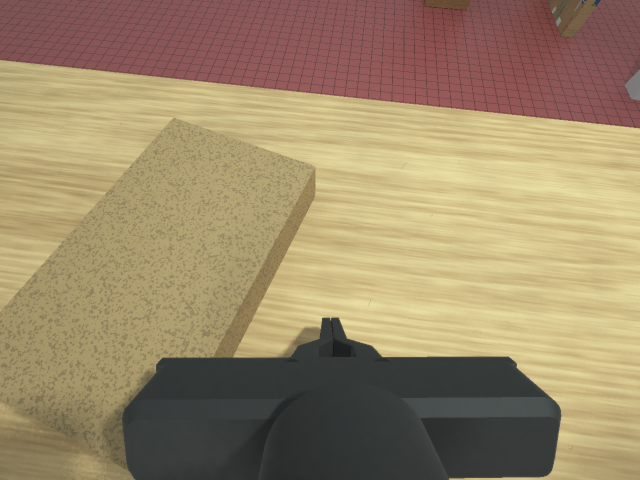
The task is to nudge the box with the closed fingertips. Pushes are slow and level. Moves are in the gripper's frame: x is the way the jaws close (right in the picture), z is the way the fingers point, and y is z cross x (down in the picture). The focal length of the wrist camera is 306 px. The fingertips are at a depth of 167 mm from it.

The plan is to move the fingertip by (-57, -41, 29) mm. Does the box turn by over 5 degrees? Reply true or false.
true
